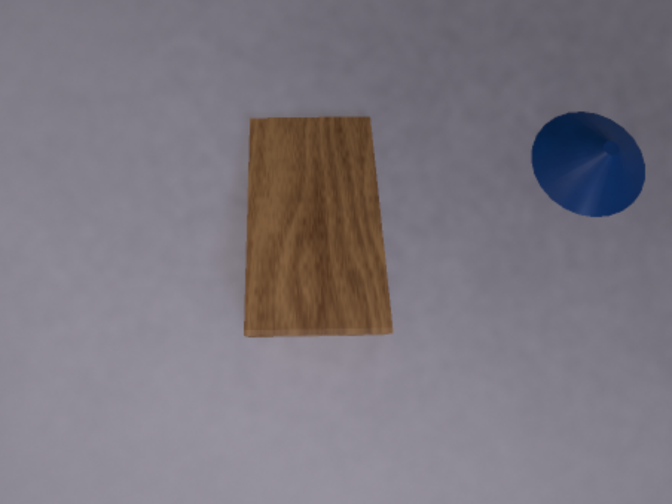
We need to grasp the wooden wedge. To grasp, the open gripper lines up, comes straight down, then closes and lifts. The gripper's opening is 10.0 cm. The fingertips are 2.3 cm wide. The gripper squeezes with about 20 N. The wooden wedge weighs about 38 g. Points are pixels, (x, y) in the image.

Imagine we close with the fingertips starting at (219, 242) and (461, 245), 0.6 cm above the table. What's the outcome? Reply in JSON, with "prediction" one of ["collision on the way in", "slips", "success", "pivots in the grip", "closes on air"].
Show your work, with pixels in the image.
Way in: clear.
The fingers overlap it by 1.0 cm from their tips.
Width at the pads: 5.3 cm
Once gripped, the pads press on it head-on.
Weight: about 38 g
Center of mass: (314, 245), 0.1 cm horizontally from the middle of where it's gripped
The pads can hold that.
Answer: {"prediction": "success"}
